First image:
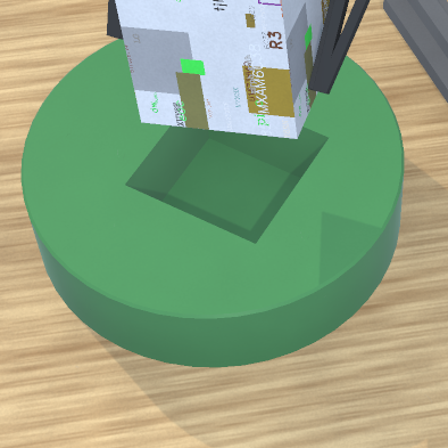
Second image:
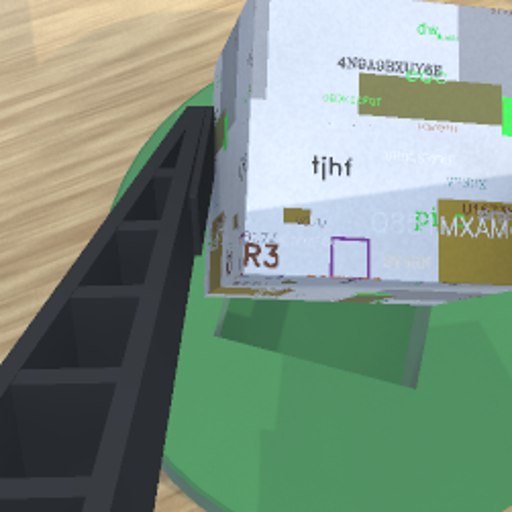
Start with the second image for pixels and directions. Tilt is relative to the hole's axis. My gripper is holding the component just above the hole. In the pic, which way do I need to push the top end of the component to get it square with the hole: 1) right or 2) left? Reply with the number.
2
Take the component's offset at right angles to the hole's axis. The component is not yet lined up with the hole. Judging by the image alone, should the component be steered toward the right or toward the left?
Toward the right
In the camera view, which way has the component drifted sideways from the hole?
To the left
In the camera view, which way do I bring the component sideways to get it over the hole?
To the right
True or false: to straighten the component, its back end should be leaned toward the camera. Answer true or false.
false
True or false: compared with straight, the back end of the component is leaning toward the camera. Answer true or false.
true
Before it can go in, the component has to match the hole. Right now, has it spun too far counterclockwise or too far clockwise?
counterclockwise
